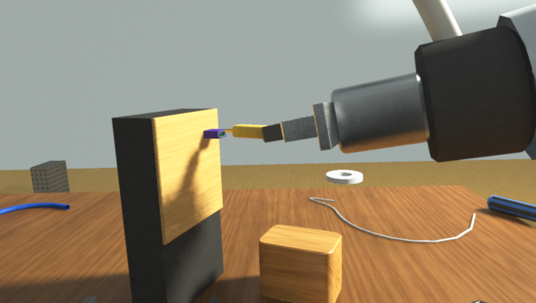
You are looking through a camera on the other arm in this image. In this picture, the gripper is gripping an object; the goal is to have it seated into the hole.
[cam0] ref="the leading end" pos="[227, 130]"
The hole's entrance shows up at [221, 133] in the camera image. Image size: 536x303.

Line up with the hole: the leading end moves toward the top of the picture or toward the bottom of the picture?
down
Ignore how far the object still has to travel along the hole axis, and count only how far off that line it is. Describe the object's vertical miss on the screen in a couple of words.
Too far up
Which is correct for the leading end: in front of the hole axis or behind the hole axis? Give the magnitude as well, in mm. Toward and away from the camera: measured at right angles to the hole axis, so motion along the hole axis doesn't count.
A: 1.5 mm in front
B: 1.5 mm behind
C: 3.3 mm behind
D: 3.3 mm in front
D
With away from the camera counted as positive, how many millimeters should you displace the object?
3.3 mm
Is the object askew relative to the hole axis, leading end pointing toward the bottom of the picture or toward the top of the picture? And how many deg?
up, 1 deg
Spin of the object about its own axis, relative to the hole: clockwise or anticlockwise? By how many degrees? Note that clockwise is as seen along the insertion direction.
Can't tell exactly from this view: somewhere between 32 deg clockwise and 8 deg anticlockwise. I'd look again from closer, or from another side.
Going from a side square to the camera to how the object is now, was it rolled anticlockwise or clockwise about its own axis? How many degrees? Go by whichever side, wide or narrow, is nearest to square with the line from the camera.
Can't tell exactly from this view: probably between 0 deg and 39 deg anticlockwise. A closer look or another angle would help.
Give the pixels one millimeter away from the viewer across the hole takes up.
0.7
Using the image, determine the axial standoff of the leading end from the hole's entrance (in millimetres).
6.5 mm
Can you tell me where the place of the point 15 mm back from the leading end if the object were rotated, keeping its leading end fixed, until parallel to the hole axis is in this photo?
[247, 130]
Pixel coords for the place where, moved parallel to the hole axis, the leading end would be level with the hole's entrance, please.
[219, 130]
